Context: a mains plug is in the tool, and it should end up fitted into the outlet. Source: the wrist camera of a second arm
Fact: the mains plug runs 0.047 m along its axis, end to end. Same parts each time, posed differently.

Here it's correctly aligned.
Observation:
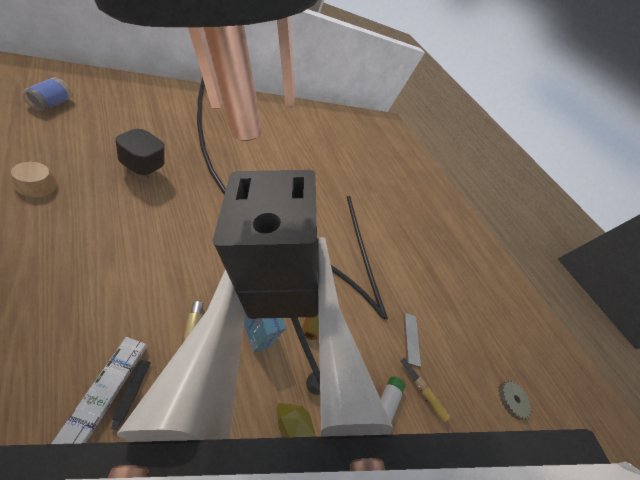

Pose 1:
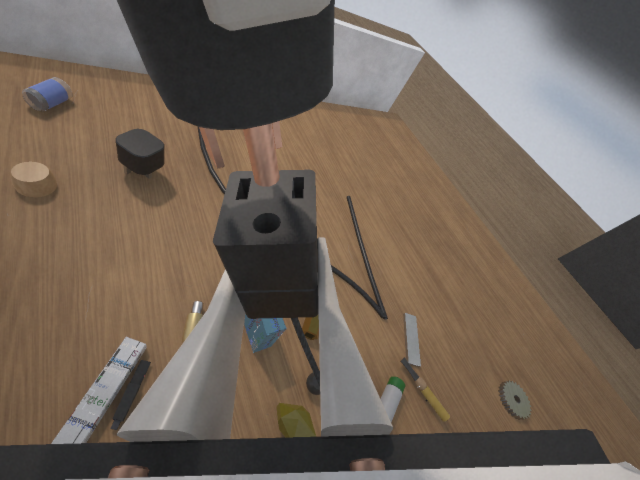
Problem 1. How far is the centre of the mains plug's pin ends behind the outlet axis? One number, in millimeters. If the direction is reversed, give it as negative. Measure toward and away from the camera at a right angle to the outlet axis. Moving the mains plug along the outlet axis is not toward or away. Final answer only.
+2.1
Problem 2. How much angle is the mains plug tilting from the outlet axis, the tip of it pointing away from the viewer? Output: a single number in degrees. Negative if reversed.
0
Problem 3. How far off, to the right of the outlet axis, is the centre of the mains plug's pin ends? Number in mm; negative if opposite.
-1.2
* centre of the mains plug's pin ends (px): (255, 164)

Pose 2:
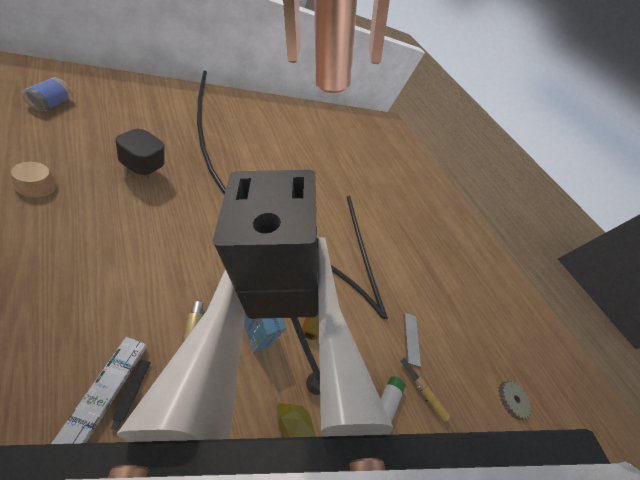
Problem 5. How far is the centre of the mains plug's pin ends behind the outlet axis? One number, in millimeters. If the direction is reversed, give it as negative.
-2.0
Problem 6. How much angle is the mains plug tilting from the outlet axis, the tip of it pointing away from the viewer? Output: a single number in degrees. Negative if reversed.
-1
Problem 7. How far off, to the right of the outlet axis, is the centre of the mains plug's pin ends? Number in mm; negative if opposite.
+13.5
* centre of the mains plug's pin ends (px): (333, 69)
